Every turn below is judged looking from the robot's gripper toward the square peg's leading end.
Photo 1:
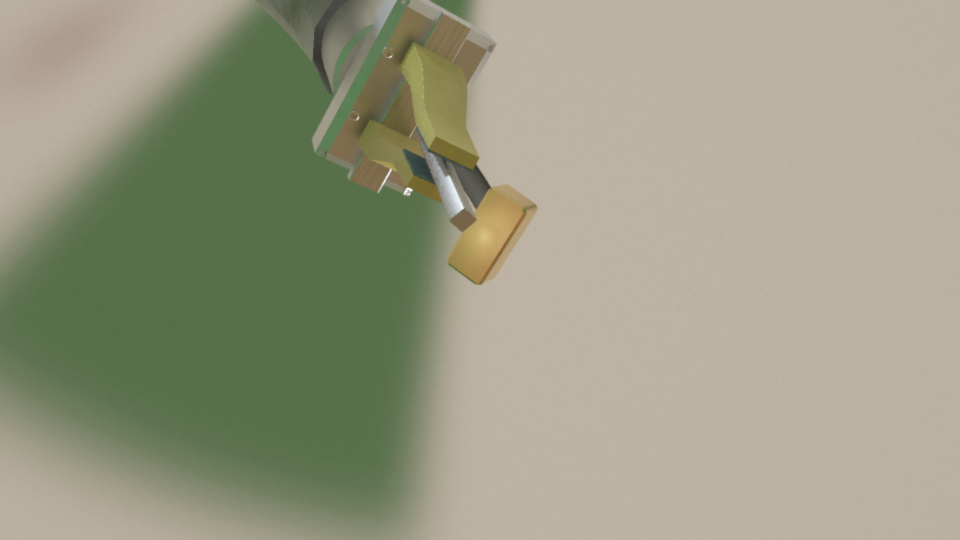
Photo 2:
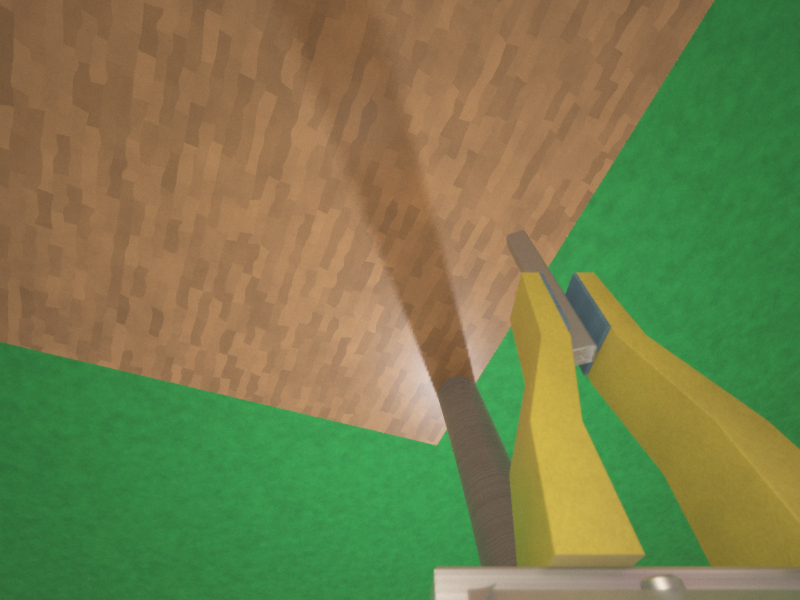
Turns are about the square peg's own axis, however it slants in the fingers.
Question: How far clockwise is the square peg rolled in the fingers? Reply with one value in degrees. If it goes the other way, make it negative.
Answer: -19
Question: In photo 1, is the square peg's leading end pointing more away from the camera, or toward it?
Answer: Toward
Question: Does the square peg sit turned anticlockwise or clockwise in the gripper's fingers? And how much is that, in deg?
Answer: Anticlockwise, 19 deg
